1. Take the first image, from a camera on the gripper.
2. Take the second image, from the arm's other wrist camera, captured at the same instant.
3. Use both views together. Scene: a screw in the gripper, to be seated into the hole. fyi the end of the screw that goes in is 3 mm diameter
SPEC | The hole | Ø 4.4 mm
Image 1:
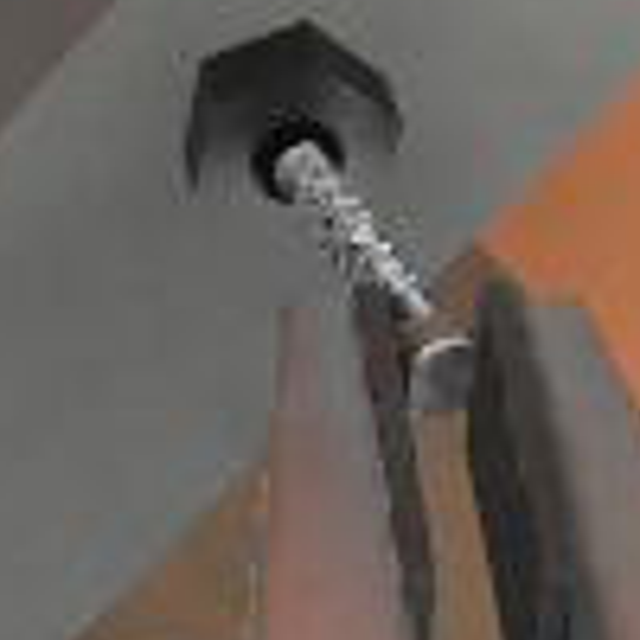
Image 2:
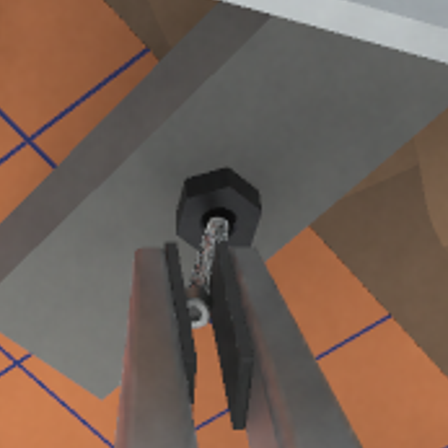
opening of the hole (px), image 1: [297, 162]
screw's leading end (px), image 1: [299, 166]
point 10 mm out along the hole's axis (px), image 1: [326, 261]
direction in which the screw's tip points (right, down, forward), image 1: [-0.29, -0.55, 0.78]
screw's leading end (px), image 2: [218, 225]
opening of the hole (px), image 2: [219, 223]
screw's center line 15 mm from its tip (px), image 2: [199, 288]
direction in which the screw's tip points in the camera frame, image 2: [0.26, -0.56, 0.79]
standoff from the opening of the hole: 0 mm
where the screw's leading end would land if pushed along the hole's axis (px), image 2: [218, 223]
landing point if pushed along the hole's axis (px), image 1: [298, 162]
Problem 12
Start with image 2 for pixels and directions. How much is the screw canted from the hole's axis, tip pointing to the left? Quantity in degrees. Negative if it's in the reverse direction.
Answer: -11
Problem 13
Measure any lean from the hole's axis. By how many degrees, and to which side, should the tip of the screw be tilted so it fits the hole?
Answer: 11° to the left
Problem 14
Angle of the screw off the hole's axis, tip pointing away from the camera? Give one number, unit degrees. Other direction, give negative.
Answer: 3
